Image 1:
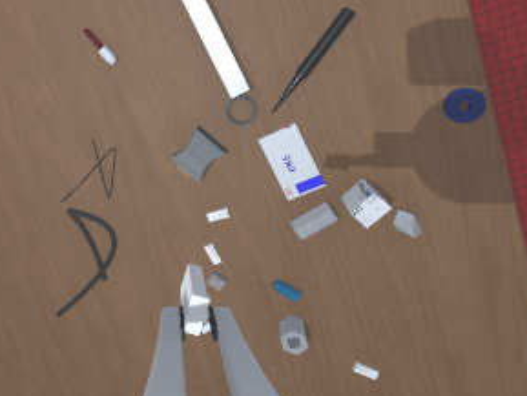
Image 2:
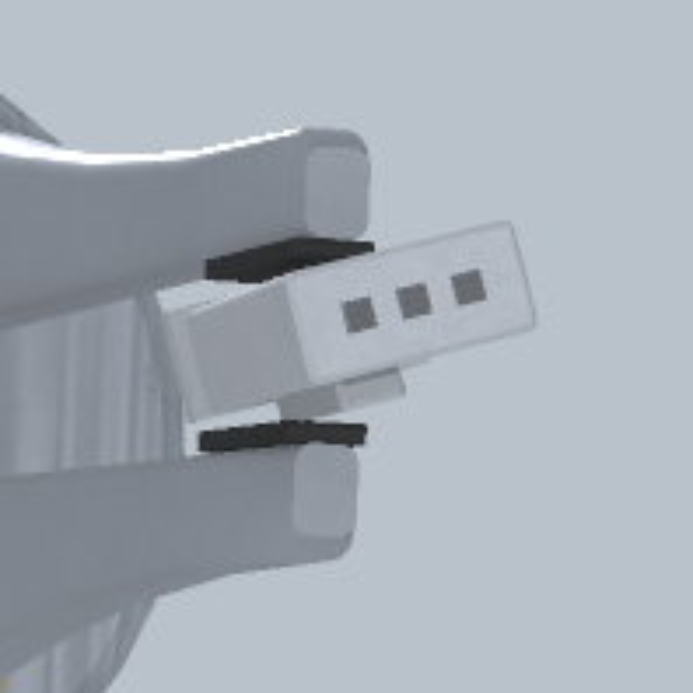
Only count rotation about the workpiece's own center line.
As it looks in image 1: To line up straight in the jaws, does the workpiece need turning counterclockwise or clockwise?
Counterclockwise
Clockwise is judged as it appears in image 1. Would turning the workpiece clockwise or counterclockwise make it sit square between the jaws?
Counterclockwise
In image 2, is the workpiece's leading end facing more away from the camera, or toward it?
Toward
